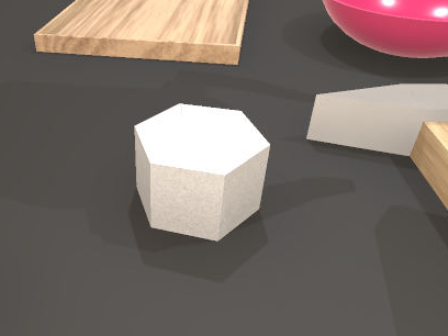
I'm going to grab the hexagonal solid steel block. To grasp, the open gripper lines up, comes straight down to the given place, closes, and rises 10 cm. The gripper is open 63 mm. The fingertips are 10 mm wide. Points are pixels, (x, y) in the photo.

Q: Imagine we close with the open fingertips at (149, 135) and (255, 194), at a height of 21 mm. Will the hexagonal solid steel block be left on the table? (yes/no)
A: no
